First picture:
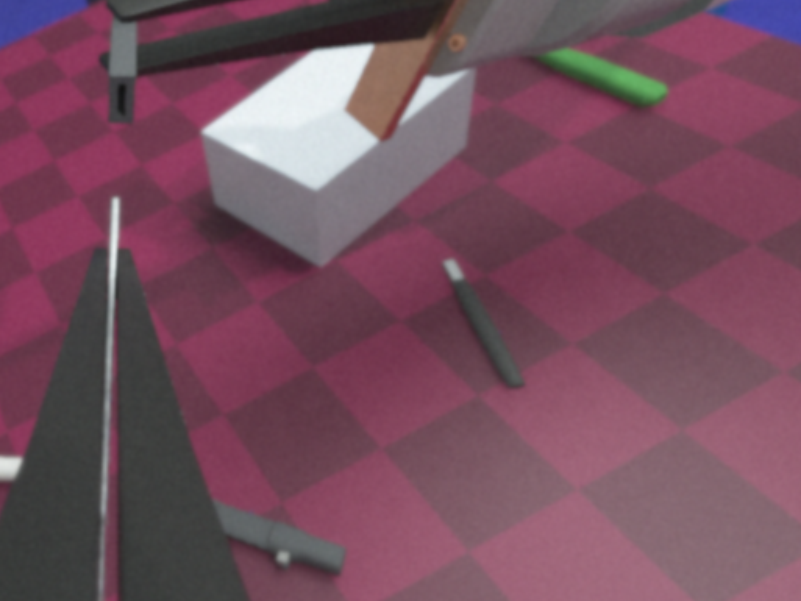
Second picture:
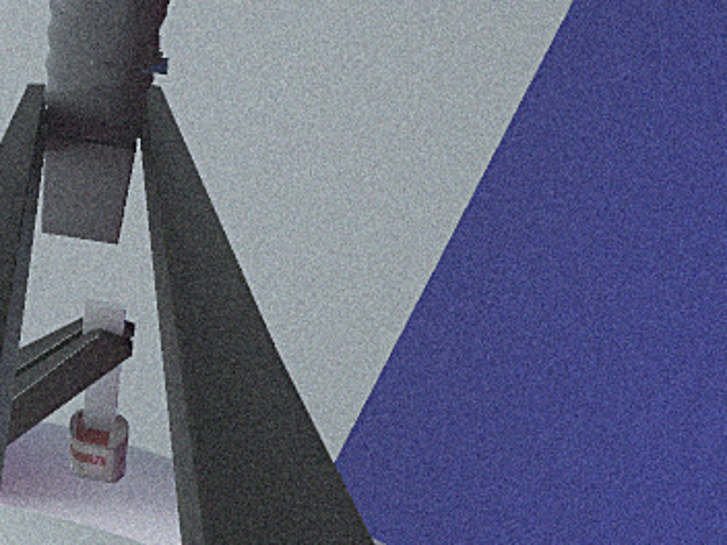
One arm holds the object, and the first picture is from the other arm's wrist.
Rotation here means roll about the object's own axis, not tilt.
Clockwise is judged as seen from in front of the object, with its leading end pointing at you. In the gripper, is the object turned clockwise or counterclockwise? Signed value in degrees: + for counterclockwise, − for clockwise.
+7

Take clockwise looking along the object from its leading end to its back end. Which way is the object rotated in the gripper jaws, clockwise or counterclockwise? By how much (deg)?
7 deg counterclockwise
